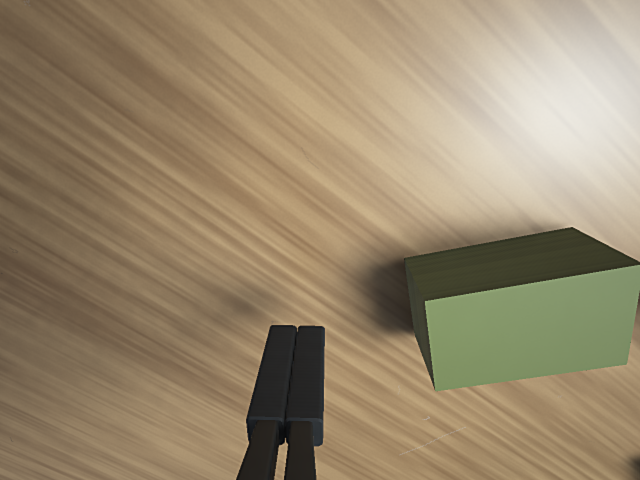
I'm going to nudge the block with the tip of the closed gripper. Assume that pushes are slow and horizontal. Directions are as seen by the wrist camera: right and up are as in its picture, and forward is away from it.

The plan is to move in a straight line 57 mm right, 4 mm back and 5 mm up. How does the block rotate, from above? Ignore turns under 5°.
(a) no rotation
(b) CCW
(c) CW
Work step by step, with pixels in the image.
The push goes from (297, 336) to (451, 325).
In the image, it goes mostly right.
The center of mass is at (505, 306). Projected to the push's height, it's at (518, 321).
The push's line passes through the center of mass.
Pushing right, through the center of mass, slides it with almost no turn.
Answer: a

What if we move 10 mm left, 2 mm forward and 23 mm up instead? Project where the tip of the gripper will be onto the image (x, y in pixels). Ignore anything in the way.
(272, 275)

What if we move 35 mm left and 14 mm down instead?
(204, 374)

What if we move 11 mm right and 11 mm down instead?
(327, 365)
